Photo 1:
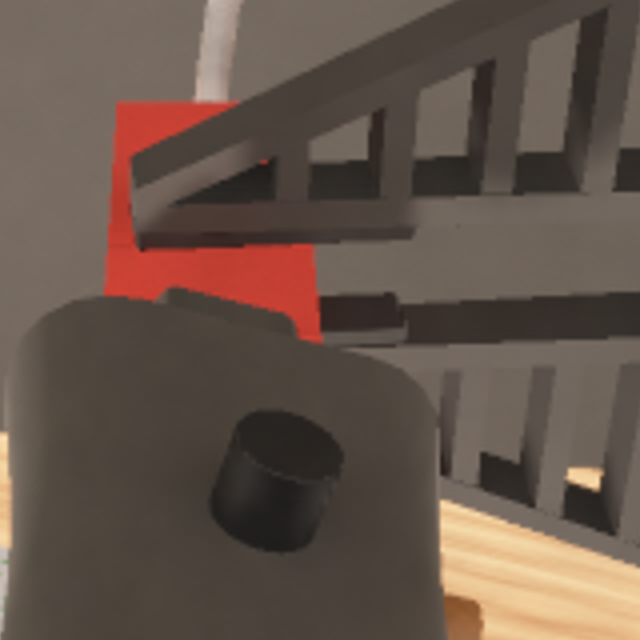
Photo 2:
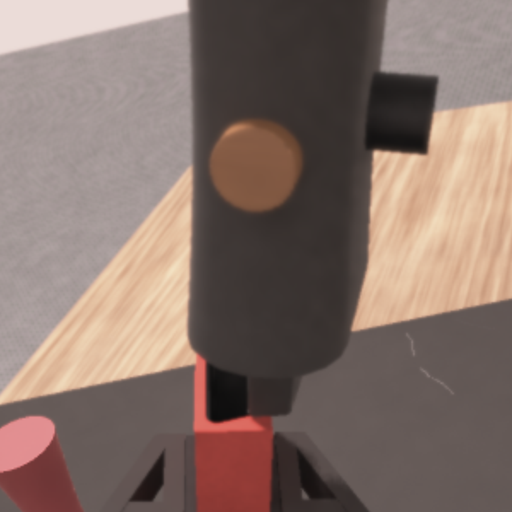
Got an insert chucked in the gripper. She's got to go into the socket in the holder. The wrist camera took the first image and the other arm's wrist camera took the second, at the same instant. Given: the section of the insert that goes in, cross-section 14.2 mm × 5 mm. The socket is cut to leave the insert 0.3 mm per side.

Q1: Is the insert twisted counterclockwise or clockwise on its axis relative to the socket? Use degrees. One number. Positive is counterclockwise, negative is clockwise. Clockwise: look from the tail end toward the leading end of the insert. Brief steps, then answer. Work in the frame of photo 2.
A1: Across its leading end, its midline runs from (260, 383) to (298, 389)
Matched to the socket, that would run from (260, 387) to (298, 386)
So it's rolled about 16° clockwise
So: -16
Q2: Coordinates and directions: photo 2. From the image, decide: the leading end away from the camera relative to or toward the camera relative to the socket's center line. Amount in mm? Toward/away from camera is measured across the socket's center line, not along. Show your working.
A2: Photo 2: leading end at (279, 386), socket at (231, 383)
Photo 1: leading end at (223, 323), socket at (211, 382)
Let g be the gap along the axis, d the offset away from photo 2's camera, and s the offset to the right in photo 2
s ≈ 6.0 mm
In photo 2 it looks -0.4 mm out along the axis: 0.8 g + 0.6 d - 0.02 s = -0.4
In photo 1 it looks 1.1 mm across the axis (right is positive): -1.0 d + 0.08 s = 1.1
Solving: g = 0.1 mm, d = -0.6 mm
So: toward, 0.6 mm
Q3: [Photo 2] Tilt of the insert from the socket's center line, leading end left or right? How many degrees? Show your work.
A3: Leading end at (279, 386)
30 mm back along its center line: (289, 156)
If it were straight, that would be at (289, 156)
The difference has a component of 0.0 px left
At about 9.61 px/mm, that's 0.0 / 9.61 = 0.0 mm
Its tail end leans asin(0.0 / 30) = 0° that way
So: 0 deg
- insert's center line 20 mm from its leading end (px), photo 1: (226, 468)
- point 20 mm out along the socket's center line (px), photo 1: (213, 528)
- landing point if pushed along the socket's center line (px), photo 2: (279, 387)
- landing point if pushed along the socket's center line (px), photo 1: (223, 322)
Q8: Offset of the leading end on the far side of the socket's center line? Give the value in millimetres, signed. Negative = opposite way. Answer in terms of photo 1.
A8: -5.9
